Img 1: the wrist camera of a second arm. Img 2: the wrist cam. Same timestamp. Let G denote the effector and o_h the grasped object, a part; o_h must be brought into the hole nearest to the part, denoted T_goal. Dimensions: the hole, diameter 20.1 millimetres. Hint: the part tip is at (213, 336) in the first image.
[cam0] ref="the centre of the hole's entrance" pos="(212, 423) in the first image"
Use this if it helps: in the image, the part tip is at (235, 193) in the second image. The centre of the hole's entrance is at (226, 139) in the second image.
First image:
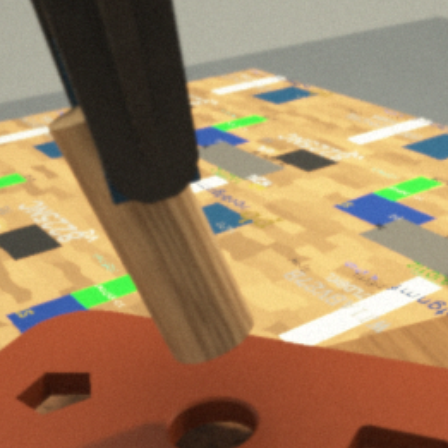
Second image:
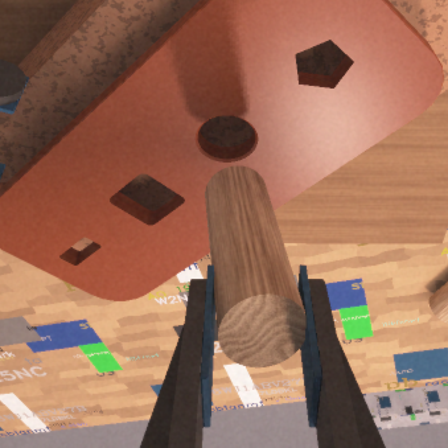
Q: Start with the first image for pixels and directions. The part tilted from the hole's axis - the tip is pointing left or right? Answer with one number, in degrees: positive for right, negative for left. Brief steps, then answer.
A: Tip at (213, 336)
30 mm back along its center line: (152, 218)
If it were straight, that would be at (196, 209)
The difference has a component of 44.5 px left
At about 5.04 px/mm, that's 44.5 / 5.04 = 8.8 mm
Its tail end leans asin(8.8 / 30) = 17° that way, so its tip points right
=> 17
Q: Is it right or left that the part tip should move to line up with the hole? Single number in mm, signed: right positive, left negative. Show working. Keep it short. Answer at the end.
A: Tip at (213, 336), hole at (212, 423)
Gap along the axis ≈ 20.7 mm
Pushed straight in, it lands at (223, 412)
Its miss has a component of 12.6 px right
Scale that way ≈ 4.39 px/mm
Offset = 12.6 / 4.39 = 2.9 mm
=> -2.9
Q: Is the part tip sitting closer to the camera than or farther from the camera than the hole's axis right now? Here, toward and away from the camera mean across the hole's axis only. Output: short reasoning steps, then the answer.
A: The first image: tip at (213, 336), hole at (212, 423)
The second image: tip at (235, 193), hole at (226, 139)
Let g be the gap along the axis, d the offset away from the first image's camera, and s the offset to the right in the first image
s ≈ 2.9 mm
In the first image it looks 18.9 mm out along the axis: 0.8 g + 0.6 d - 0.01 s = 18.9
In the second image it looks 3.3 mm across the axis (right is positive): 0.98 d - 0.18 s = 3.3
Solving: g = 20.7 mm, d = 3.9 mm
=> farther
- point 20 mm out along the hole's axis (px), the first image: (201, 350)
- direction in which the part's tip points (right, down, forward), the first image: [0.33, 0.81, 0.49]
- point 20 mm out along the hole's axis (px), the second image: (225, 183)
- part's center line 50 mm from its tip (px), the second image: (260, 316)
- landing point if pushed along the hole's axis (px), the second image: (235, 147)
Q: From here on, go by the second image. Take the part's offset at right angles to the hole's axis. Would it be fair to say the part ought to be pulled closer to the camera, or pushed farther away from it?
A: pulled
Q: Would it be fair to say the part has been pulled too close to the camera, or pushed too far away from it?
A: pushed
